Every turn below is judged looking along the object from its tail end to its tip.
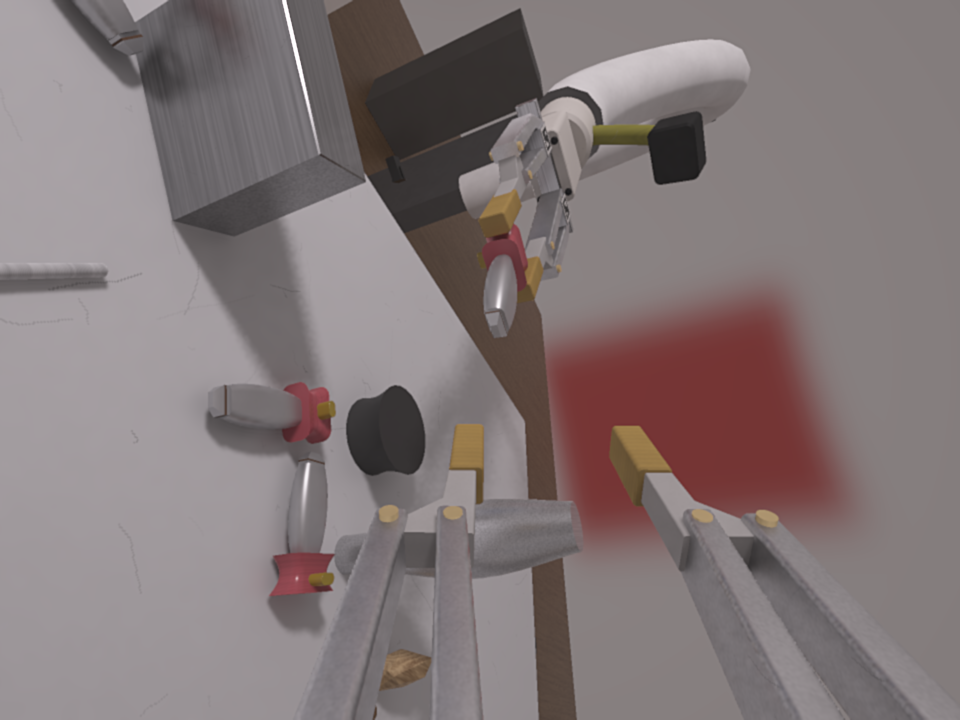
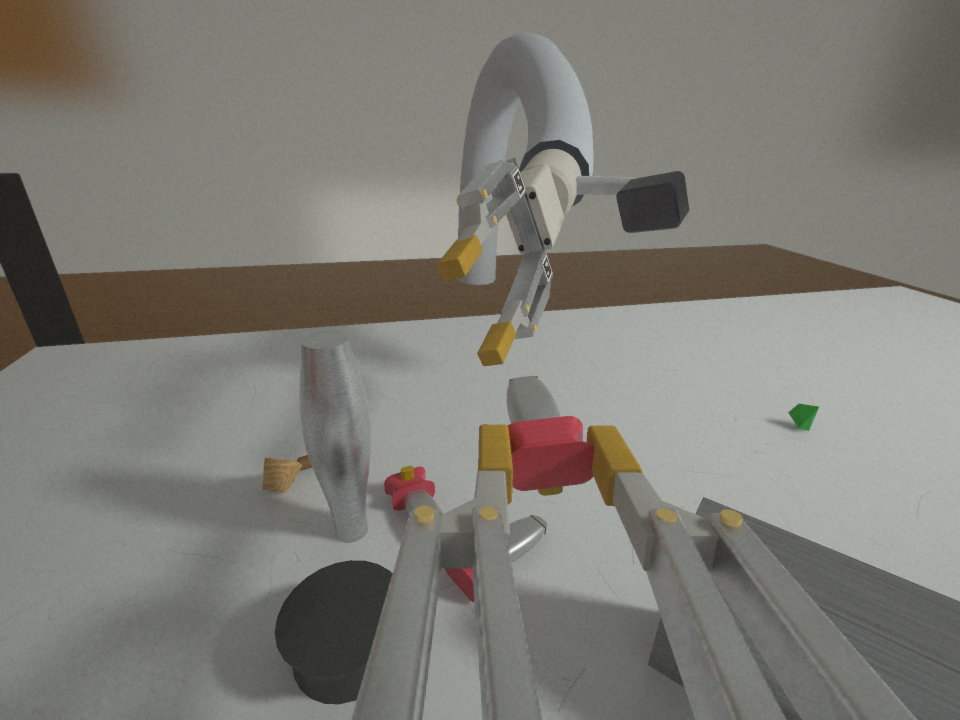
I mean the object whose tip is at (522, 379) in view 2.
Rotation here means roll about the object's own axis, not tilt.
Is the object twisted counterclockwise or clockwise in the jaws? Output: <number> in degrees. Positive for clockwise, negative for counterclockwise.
-6
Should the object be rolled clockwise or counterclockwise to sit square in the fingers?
clockwise
